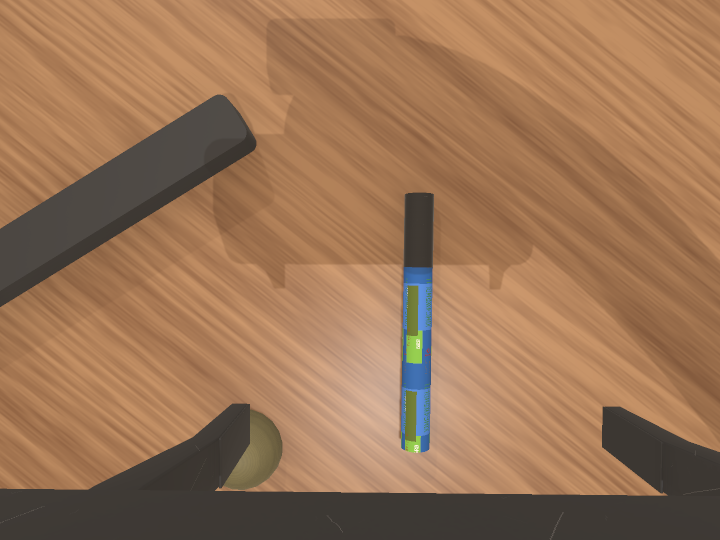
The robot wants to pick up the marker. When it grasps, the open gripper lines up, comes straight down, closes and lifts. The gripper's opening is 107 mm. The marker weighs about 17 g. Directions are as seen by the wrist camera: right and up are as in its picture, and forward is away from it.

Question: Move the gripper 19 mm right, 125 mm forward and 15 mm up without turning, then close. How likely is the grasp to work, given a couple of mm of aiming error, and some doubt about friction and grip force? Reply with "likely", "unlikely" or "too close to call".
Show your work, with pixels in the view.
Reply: Open fingertips: (333, 326) and (523, 328)
Their height above the table: 3 mm
Way in: clear.
The fingers overlap it by 13 mm from their tips.
Width at the pads: 15 mm
Once gripped, the pads press on it head-on.
Weight: about 17 g
Center of mass: (417, 320), 4 mm horizontally from the middle of where it's gripped
The pads can hold that.
Answer: likely

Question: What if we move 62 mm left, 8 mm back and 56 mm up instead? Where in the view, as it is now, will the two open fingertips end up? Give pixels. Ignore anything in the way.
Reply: (29, 240) and (399, 241)
